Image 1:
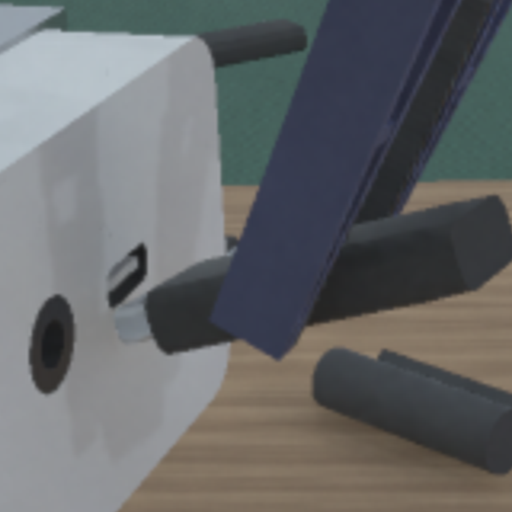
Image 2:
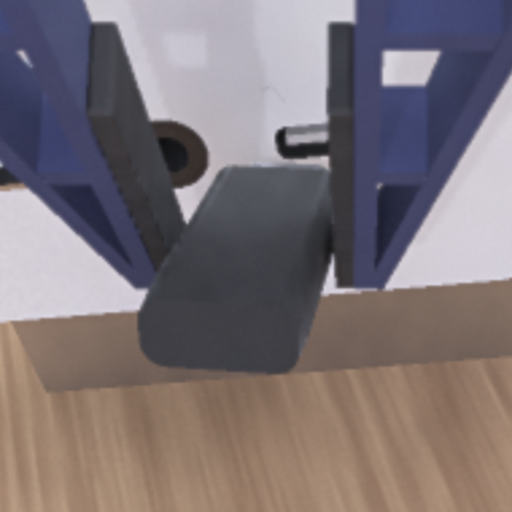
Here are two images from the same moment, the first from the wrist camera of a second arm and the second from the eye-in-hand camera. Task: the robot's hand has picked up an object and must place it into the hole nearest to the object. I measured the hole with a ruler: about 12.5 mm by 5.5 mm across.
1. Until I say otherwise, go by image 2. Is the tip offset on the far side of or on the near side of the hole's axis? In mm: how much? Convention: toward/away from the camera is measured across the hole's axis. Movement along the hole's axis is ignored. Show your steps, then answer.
Image 2: tip at (288, 179), hole at (319, 140)
Image 1: tip at (139, 316), hole at (127, 275)
Let g be the gap along the axis, d the offset away from image 2's camera, and s the offset to the right in image 2
s ≈ -4.1 mm
In image 2 it looks 5.4 mm out along the axis: 0.59 g + 0.81 d + 0.02 s = 5.4
In image 1 it looks 2.0 mm out along the axis: 0.91 g + 0.1 d + 0.39 s = 2.0
Solving: g = 3.5 mm, d = 4.2 mm
So: 4.2 mm to the far side
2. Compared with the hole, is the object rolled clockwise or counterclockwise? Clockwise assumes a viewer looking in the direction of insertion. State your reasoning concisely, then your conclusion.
Across its tip, its midline runs from (247, 176) to (329, 181)
Matched to the hole, that would run from (248, 181) to (329, 176)
So it's rolled about 6° clockwise
So: clockwise
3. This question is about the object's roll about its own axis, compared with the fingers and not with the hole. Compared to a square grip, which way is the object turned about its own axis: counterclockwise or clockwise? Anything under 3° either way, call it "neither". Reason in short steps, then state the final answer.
Across its tip, its midline runs from (247, 176) to (329, 181)
Square in the fingers, that would run from (247, 177) to (329, 180)
So it's rolled about 1° clockwise
So: neither
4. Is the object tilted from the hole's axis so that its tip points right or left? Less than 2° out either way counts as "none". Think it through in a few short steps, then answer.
Tip at (288, 179)
30 mm back along its center line: (249, 265)
If it were straight, that would be at (280, 331)
The difference has a component of 31.6 px left
At about 8.19 px/mm, that's 31.6 / 8.19 = 3.9 mm
Its tail end leans asin(3.9 / 30) = 7° that way, so its tip points right
So: right
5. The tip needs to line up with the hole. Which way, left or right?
right
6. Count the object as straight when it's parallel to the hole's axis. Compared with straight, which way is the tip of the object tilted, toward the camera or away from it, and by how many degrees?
Away from the camera, 18°
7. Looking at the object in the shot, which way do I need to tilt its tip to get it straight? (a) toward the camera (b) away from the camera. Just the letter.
a
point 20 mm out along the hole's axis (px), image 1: (273, 290)
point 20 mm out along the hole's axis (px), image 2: (316, 235)
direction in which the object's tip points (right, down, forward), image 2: [0.10, -0.57, 0.82]
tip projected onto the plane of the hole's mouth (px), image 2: (289, 163)
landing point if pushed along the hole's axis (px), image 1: (114, 313)
